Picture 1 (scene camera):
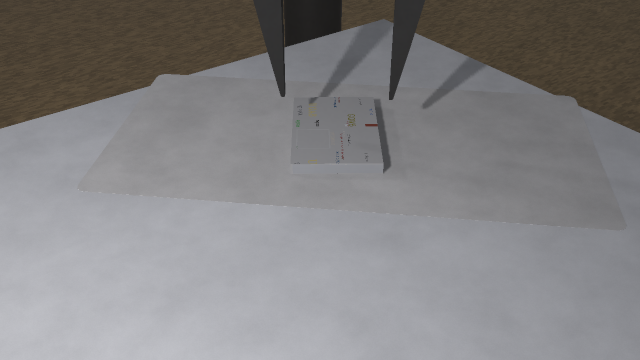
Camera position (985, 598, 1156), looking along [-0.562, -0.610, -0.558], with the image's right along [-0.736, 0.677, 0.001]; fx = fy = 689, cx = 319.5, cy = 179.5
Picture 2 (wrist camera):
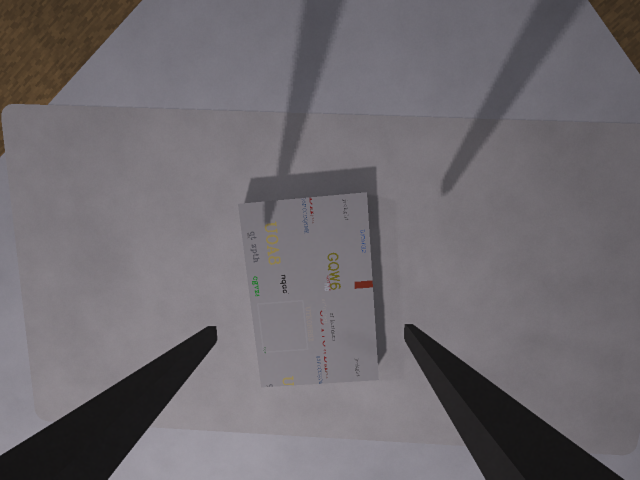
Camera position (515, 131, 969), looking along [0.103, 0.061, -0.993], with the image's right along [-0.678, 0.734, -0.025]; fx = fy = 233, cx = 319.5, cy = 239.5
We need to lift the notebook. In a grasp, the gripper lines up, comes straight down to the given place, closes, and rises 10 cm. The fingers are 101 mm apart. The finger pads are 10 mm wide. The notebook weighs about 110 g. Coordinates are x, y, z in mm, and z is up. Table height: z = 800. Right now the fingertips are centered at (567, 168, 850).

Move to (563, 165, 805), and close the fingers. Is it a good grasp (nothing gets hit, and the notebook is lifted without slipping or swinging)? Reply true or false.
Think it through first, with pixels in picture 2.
Open fingertips: (246, 294) and (384, 292)
Their height above the table: 5 mm
Way in: clear.
The fingers overlap it by 7 mm from their tips.
Width at the pads: 86 mm
Once gripped, the pads press on it head-on.
Weight: about 110 g
Center of mass: (311, 292), 1 mm horizontally from the middle of where it's gripped
The pads can hold that.
Answer: true

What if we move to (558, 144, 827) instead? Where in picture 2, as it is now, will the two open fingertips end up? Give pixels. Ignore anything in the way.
(214, 279) and (374, 277)

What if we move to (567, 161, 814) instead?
(232, 299) and (379, 297)

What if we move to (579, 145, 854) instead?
(166, 324) and (358, 322)
